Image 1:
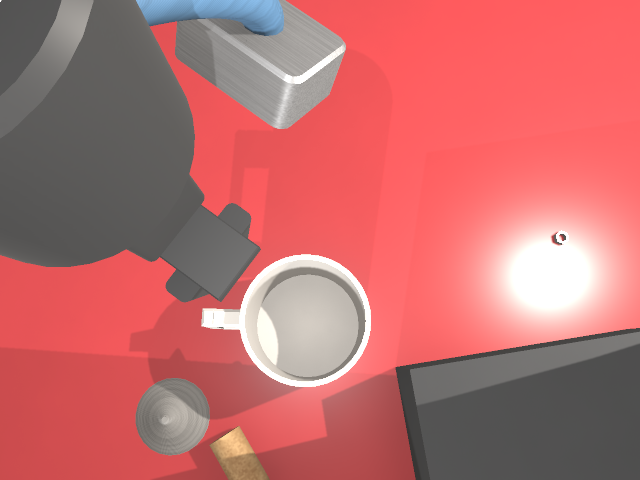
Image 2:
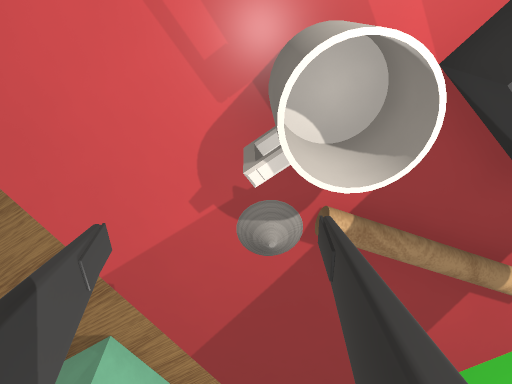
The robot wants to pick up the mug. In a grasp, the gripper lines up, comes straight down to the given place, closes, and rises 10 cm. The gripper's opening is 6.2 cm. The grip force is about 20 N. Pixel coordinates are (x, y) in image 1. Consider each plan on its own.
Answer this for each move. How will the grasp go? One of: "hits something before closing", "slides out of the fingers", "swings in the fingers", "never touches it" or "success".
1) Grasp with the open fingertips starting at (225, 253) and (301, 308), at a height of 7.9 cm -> never touches it
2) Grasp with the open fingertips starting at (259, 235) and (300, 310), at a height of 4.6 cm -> success
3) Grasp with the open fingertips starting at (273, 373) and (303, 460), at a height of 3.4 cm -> hits something before closing
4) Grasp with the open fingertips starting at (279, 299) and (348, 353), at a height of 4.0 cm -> hits something before closing
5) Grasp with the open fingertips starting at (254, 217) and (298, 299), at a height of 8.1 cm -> never touches it
